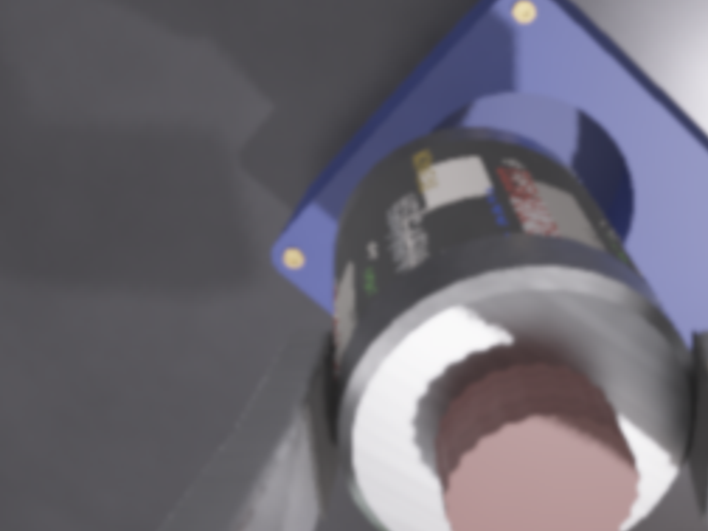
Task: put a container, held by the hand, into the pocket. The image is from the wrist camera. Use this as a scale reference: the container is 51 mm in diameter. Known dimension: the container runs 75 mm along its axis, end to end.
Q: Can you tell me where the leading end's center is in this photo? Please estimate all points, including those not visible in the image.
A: [466, 250]

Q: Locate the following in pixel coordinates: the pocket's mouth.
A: [519, 205]

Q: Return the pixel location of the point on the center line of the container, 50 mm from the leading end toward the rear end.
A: [510, 391]

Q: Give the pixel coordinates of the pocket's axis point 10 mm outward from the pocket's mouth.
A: [519, 221]

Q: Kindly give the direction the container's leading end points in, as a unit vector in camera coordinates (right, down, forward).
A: [-0.18, -0.45, 0.87]

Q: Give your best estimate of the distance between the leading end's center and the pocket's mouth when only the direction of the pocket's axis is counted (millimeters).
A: 34.7 mm

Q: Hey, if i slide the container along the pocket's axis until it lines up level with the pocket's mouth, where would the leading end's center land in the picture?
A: [475, 189]

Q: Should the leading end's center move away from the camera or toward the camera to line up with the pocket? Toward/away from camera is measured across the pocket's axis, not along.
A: away

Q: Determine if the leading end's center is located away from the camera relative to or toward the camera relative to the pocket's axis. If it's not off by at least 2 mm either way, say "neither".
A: toward

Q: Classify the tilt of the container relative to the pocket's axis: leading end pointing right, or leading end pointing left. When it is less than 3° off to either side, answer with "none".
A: left

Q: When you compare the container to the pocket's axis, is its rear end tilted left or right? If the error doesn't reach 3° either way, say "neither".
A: right

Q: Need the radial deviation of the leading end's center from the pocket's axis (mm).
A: 10.7 mm
